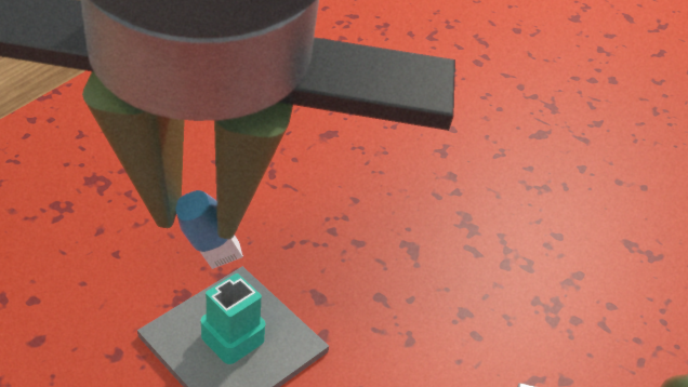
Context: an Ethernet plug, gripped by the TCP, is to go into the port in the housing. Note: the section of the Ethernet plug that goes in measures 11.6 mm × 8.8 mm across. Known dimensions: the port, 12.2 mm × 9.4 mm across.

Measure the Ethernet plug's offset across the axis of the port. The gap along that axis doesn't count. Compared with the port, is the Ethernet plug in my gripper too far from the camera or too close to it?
It's too far from the camera.
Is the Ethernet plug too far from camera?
Yes
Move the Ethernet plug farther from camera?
No
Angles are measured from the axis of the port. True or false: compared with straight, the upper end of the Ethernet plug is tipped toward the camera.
True
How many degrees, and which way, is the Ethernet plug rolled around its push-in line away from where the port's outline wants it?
28° clockwise.
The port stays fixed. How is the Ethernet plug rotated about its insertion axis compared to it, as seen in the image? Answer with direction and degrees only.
clockwise 28 degrees
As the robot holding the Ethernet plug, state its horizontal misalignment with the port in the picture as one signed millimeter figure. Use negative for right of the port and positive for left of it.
+2.9 mm
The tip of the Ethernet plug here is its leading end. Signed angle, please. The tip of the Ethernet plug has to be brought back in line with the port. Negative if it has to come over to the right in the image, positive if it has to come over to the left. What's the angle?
20°
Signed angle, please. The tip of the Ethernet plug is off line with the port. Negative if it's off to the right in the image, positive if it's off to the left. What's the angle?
-20°
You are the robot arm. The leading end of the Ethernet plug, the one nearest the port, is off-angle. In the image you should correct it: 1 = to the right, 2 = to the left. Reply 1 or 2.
2
